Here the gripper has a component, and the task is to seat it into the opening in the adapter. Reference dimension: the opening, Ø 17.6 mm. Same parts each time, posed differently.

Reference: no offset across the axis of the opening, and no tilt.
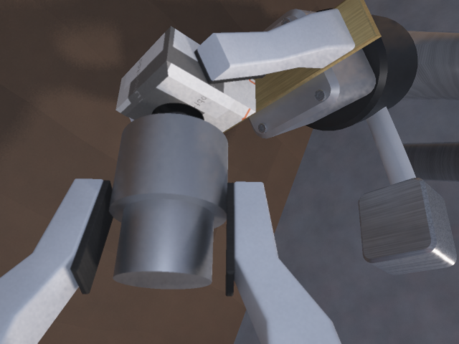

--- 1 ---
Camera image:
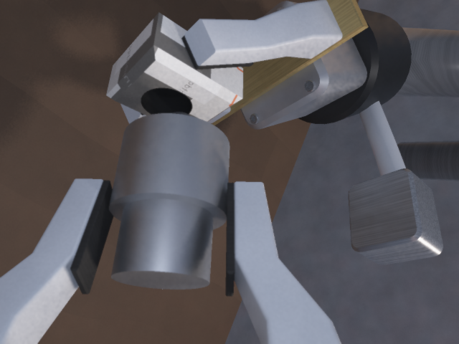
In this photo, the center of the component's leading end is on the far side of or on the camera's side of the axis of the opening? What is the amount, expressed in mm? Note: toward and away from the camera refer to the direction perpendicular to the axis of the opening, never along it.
camera's side, 1 mm
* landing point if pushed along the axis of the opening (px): (181, 104)
